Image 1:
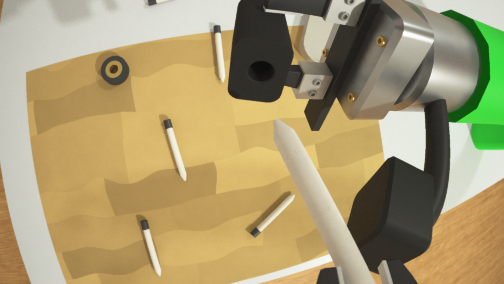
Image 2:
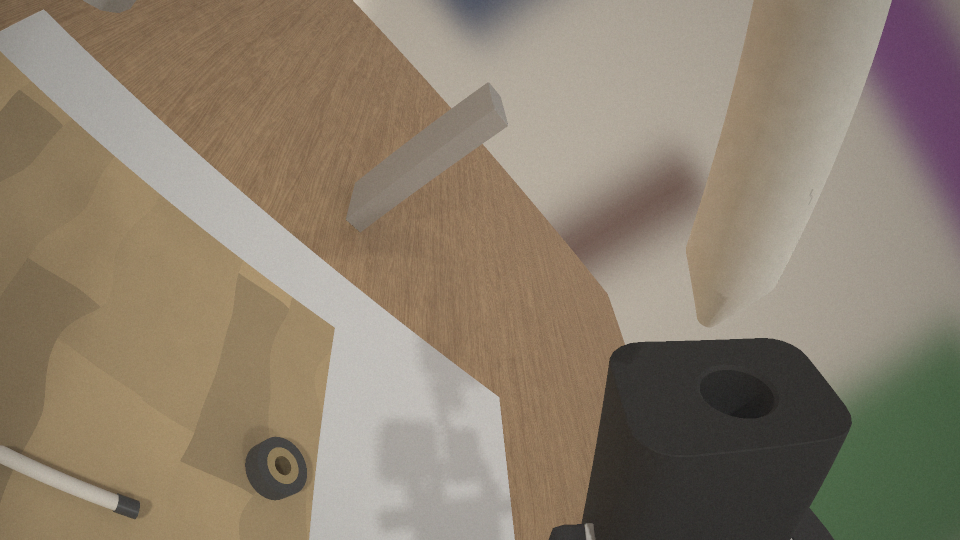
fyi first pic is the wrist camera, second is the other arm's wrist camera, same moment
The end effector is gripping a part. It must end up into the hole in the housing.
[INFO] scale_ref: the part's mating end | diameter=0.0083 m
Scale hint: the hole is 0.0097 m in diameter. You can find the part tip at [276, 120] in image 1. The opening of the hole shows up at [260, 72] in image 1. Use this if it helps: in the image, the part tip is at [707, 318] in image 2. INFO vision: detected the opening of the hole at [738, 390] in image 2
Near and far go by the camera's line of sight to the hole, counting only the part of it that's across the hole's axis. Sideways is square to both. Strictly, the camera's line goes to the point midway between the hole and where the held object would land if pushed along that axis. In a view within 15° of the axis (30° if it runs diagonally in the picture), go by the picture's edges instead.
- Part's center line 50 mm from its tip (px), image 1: [341, 247]
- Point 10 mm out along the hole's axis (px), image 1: [261, 89]
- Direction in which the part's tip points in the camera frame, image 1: [-0.35, -0.77, 0.53]
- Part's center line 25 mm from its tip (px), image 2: [805, 61]
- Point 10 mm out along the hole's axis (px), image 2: [759, 318]
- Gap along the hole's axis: 14.4 mm
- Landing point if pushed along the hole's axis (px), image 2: [677, 436]
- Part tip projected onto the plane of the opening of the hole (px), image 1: [273, 94]

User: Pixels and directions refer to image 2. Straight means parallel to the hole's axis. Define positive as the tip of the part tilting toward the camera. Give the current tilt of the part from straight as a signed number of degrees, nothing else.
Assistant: -18

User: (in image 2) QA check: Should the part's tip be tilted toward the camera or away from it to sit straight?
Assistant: The tip should be tilted 18° toward the camera.

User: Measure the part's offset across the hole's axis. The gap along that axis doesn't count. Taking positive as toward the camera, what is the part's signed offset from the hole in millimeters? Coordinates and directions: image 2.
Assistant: +11.3 mm

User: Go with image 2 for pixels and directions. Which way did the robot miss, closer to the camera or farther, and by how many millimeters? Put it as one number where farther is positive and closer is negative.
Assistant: -11.3 mm

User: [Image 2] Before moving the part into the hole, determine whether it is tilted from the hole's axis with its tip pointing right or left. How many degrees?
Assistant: Left, 10°

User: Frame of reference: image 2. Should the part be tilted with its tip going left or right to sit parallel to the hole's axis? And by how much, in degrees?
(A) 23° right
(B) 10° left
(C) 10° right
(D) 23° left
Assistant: C

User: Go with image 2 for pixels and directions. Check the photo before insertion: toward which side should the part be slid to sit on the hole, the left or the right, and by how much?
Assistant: The right, 5.2 mm

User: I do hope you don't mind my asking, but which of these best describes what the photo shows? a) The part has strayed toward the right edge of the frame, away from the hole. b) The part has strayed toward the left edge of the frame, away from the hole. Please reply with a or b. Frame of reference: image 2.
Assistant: b

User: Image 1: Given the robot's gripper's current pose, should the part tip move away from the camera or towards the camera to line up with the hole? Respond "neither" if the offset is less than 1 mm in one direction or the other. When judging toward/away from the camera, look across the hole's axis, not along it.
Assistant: Towards

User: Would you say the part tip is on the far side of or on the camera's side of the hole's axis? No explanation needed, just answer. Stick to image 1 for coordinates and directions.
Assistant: Far side

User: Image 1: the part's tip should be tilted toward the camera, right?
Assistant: no

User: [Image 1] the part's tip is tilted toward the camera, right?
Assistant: yes
